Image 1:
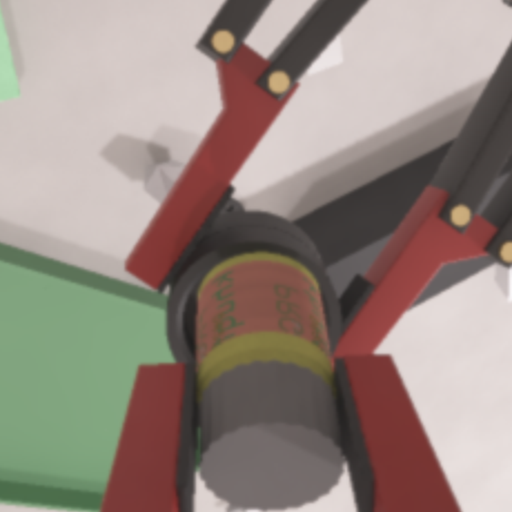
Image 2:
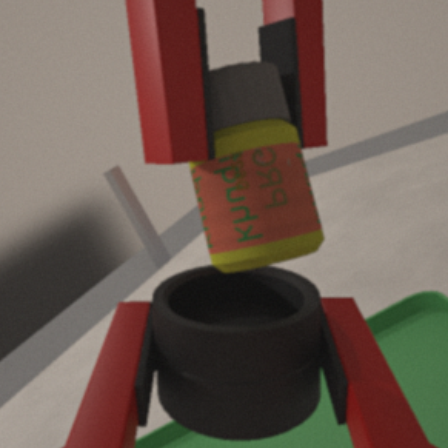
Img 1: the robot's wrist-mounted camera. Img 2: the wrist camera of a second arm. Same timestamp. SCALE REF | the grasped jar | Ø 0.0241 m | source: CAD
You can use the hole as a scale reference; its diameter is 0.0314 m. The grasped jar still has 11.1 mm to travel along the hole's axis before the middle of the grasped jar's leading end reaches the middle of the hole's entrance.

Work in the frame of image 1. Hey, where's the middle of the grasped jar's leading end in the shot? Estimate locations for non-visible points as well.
(258, 292)
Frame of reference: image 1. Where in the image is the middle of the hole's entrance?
(253, 325)
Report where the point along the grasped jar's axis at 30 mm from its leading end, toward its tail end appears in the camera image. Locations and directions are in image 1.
(267, 417)
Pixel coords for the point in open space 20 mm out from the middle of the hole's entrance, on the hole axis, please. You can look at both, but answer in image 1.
(260, 370)
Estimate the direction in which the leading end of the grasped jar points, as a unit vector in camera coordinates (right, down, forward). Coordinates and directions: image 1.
[0.00, -0.55, 0.83]
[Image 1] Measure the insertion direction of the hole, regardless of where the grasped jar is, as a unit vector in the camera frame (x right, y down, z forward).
[-0.01, -0.23, 0.97]
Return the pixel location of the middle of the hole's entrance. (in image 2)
(235, 292)
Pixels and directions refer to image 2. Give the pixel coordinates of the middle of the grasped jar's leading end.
(269, 260)
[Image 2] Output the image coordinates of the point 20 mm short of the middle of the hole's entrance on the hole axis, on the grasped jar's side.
(232, 208)
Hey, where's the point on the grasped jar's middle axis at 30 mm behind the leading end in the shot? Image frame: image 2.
(236, 124)
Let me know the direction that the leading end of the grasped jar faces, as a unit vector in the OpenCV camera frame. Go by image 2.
[0.22, 0.96, -0.15]
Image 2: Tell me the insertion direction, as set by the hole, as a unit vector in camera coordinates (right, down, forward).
[0.04, 0.99, 0.15]
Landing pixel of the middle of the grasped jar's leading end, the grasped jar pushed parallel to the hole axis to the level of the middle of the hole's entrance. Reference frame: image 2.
(270, 310)
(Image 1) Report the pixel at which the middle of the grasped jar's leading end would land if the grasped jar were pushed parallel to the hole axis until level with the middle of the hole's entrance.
(254, 271)
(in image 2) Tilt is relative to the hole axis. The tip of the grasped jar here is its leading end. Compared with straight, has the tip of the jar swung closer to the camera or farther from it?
closer
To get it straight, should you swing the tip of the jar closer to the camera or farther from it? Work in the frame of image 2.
farther
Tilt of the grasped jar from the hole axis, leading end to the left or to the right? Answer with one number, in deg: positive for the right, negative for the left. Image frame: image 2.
12
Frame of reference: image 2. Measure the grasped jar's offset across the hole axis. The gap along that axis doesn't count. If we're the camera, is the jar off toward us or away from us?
toward us
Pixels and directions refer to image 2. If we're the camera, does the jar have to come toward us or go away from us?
away from us
